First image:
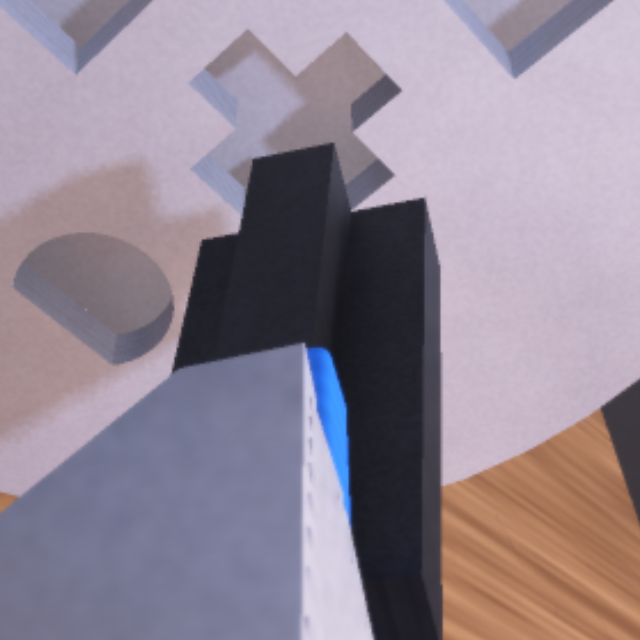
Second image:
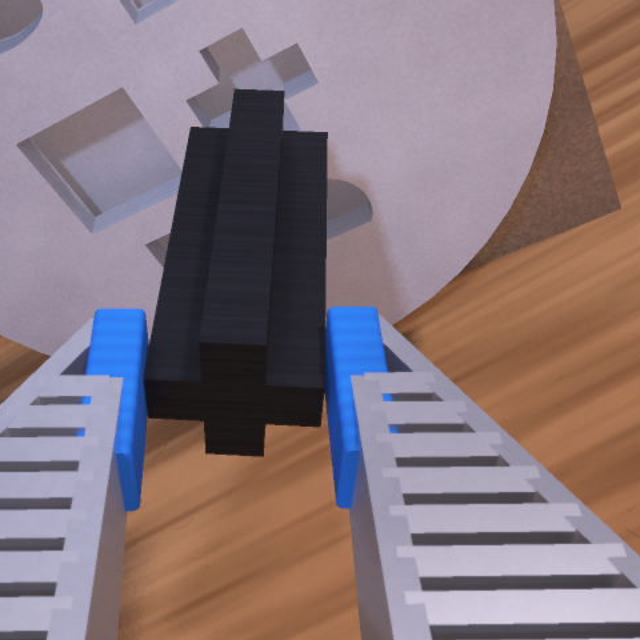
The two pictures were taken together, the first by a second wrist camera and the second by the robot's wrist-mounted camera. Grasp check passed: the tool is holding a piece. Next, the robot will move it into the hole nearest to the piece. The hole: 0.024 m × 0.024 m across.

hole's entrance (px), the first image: (294, 130)
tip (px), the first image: (321, 254)
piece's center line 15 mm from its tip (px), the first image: (312, 335)
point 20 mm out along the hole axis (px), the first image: (294, 230)
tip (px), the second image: (258, 149)
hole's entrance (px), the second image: (251, 92)
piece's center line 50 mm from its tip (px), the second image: (236, 372)
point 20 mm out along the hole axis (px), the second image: (253, 149)
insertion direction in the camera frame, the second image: [-0.02, -0.71, 0.70]
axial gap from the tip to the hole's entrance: 24.3 mm
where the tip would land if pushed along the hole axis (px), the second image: (255, 79)
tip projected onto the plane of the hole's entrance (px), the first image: (318, 130)
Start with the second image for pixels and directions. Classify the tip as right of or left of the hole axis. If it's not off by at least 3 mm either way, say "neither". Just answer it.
neither
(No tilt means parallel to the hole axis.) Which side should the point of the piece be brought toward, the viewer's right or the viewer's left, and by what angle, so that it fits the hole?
The viewer's left, 4.8°
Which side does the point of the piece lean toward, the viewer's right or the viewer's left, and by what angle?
The viewer's right, 4.8°
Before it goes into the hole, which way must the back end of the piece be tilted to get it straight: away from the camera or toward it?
The back end must be tilted 2.7° toward the camera.
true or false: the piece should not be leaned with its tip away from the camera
false
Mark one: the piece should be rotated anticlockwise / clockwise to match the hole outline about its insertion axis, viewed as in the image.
anticlockwise
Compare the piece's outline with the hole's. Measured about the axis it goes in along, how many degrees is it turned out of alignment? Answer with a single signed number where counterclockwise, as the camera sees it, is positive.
-28.9 degrees
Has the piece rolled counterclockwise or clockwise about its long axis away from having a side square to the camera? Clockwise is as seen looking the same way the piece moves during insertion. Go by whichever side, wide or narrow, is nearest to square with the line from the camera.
counterclockwise
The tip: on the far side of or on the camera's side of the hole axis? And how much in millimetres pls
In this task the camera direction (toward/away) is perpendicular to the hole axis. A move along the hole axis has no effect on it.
camera's side, 2.6 mm
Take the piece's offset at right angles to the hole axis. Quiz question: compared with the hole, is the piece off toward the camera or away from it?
Toward it
